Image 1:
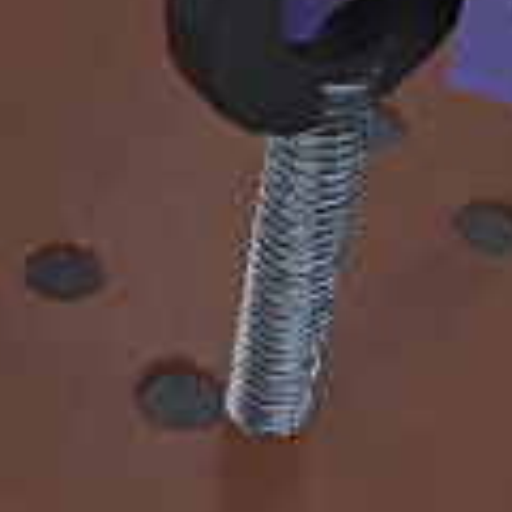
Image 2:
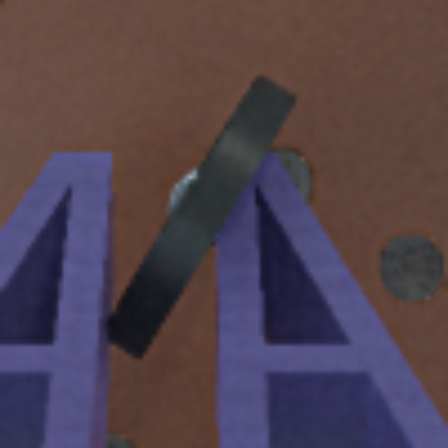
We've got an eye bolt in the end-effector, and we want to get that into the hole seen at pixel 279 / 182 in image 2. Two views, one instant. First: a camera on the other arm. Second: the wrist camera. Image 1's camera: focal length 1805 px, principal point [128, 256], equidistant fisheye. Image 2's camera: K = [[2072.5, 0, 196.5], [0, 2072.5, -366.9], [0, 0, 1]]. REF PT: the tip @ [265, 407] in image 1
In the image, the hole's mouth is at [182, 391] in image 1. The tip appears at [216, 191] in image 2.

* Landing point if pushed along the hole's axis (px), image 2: [216, 191]
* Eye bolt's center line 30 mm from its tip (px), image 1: [326, 84]
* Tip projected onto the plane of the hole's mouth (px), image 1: [265, 409]

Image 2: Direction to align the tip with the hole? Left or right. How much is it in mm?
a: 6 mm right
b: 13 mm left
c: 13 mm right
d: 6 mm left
a

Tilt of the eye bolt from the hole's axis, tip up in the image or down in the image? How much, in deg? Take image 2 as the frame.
0°
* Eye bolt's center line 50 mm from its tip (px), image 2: [194, 223]
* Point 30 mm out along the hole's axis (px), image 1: [207, 61]
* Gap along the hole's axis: 0 mm
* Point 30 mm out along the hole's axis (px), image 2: [293, 199]
